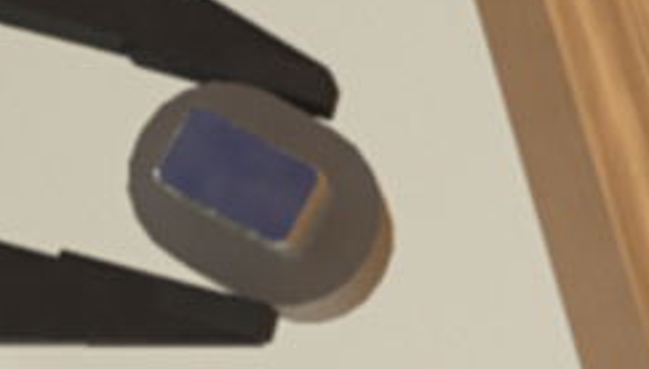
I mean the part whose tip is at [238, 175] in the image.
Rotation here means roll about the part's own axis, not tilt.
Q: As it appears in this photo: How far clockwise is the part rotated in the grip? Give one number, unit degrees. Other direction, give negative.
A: 13
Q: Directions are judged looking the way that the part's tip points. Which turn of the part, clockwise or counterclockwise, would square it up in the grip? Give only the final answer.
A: clockwise
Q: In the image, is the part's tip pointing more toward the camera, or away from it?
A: toward
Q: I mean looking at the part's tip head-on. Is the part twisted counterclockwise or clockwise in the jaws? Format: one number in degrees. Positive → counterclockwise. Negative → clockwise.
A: -13
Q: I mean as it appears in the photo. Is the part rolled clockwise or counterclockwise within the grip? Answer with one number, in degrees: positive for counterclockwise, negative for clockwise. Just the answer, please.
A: -13
